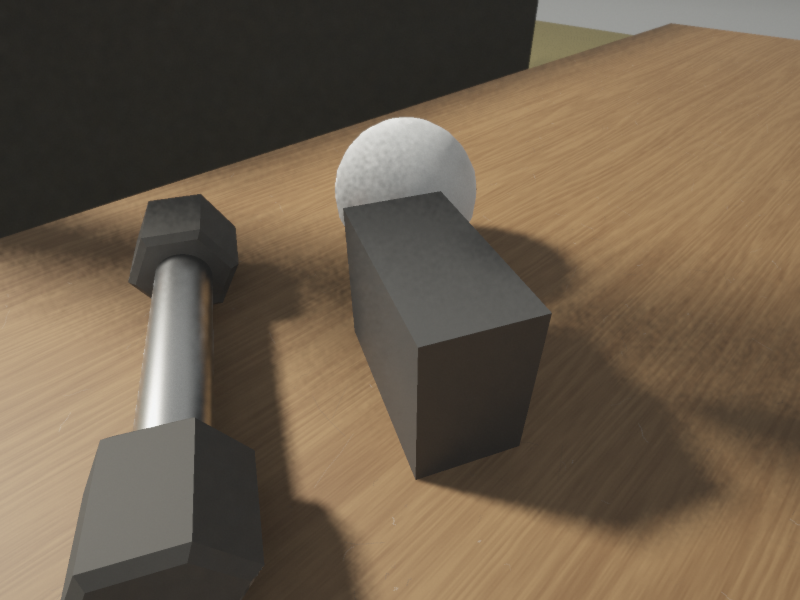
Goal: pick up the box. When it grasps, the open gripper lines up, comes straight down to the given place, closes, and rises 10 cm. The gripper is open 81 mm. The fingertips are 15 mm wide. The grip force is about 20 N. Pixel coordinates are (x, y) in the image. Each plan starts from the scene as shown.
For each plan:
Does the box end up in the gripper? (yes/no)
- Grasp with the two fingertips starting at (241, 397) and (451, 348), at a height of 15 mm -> no
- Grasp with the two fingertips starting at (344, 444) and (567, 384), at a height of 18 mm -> yes
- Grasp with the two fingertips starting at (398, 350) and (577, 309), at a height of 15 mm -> no
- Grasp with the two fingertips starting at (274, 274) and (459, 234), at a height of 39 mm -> yes
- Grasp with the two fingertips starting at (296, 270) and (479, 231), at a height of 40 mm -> yes
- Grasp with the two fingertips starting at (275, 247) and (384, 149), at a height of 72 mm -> no
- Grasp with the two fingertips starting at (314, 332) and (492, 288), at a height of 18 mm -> yes
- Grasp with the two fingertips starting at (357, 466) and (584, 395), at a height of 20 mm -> yes
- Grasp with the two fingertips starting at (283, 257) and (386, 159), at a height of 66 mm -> no
